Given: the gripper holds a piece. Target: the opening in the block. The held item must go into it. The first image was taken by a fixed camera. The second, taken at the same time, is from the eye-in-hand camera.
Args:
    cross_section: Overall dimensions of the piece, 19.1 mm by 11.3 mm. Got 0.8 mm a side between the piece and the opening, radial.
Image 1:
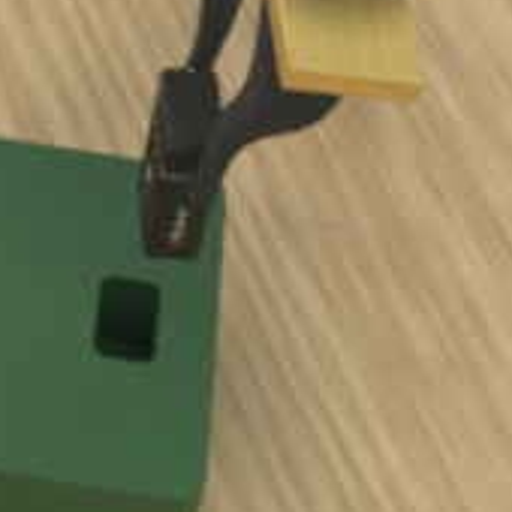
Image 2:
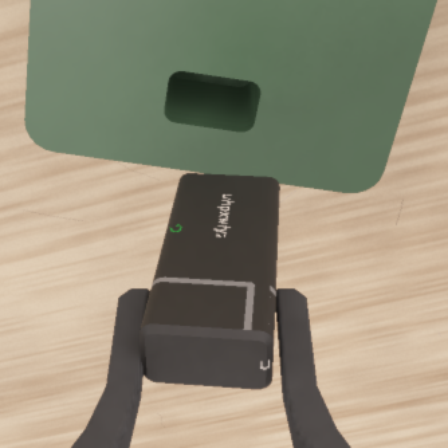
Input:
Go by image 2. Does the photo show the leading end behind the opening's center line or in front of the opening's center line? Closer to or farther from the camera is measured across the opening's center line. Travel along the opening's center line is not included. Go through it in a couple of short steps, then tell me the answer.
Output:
Image 2: leading end at [229, 197], opening at [212, 102]
Image 1: leading end at [167, 220], opening at [127, 319]
Let g be the gap along the axis, d the offset away from image 2's camera, and s the offset to the right in image 2
s ≈ 3.6 mm
In image 2 it looks 18.2 mm out along the axis: 0.44 g + 0.9 d - 0.02 s = 18.2
In image 1 it looks 21.1 mm out along the axis: 0.57 g + 0.18 d + 0.8 s = 21.1
Solving: g = 30.2 mm, d = 5.5 mm
So: behind
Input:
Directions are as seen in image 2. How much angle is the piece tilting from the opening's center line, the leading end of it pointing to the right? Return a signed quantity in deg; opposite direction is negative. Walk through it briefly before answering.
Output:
Leading end at [229, 197]
30 mm back along its center line: [214, 302]
If it were straight, that would be at [231, 302]
The difference has a component of 17.4 px to the left
At about 6.39 px/mm, that's 17.4 / 6.39 = 2.7 mm
Its back end leans asin(2.7 / 30) = 5° that way, so its leading end points to the right
So: 5
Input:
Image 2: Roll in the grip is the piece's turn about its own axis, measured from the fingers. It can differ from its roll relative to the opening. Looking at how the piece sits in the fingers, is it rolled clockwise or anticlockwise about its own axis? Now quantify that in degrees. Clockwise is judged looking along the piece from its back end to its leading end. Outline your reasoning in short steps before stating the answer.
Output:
Across its leading end, its midline runs from [185, 195] to [274, 199]
Square in the fingers, that would run from [185, 195] to [274, 199]
So it's rolled about 0°
So: 0°
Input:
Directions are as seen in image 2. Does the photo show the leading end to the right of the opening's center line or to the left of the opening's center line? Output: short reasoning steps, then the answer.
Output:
Leading end at [229, 197], opening at [212, 102]
Gap along the axis ≈ 30.2 mm
Pushed straight in, it lands at [228, 124]
Its miss has a component of 16.0 px to the right
Scale that way ≈ 4.44 px/mm
Offset = 16.0 / 4.44 = 3.6 mm
So: right
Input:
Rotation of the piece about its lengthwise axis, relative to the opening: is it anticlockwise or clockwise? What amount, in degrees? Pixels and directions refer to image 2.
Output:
anticlockwise, 9°
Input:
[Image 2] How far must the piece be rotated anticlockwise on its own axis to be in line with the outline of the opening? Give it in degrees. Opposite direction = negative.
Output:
-9
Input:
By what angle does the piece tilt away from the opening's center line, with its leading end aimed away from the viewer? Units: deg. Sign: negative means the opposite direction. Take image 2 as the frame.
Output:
0
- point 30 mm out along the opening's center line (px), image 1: [141, 235]
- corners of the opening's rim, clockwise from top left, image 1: [100, 273], [162, 283], [154, 365], [92, 355]
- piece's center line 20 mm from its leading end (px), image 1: [179, 168]
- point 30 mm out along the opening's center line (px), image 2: [210, 172]
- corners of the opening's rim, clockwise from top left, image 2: [169, 69], [263, 83], [252, 134], [162, 121]
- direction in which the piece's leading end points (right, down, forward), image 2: [0.09, -0.47, 0.88]
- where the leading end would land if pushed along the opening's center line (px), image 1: [152, 305]
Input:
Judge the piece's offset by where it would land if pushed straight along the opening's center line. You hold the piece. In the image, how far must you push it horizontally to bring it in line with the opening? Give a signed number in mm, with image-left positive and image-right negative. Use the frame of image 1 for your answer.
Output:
+4.6 mm
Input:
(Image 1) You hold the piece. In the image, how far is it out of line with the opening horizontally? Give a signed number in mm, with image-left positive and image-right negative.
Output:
-4.6 mm
